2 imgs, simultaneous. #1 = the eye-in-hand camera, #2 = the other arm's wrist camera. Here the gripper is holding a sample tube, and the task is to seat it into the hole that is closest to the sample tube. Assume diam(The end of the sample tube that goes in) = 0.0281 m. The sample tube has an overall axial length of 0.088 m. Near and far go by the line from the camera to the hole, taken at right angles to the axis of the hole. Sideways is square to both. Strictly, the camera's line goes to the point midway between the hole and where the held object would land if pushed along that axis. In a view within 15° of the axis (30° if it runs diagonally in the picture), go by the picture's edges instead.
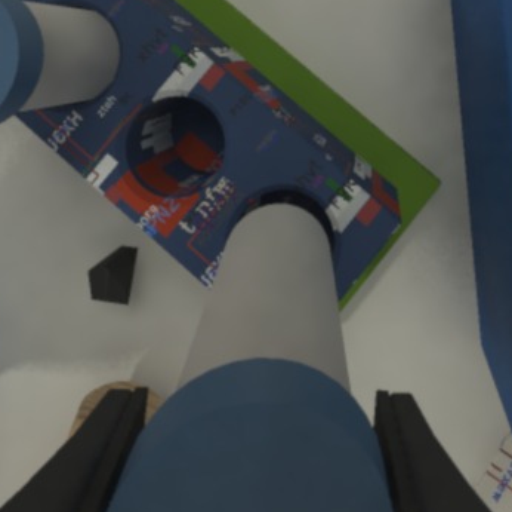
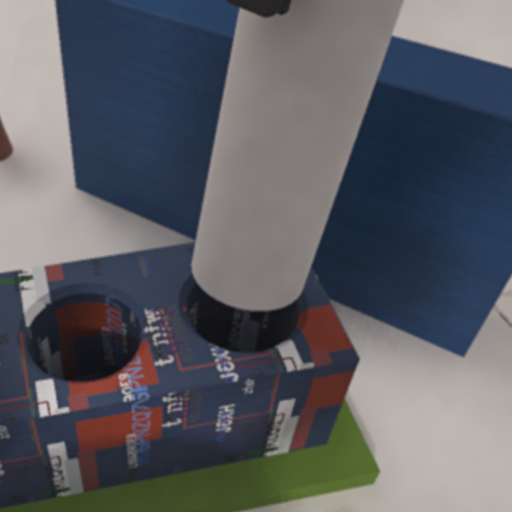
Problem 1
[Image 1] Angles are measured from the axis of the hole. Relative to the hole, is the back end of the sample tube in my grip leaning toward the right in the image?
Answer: Yes
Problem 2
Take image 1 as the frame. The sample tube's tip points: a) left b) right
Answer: a
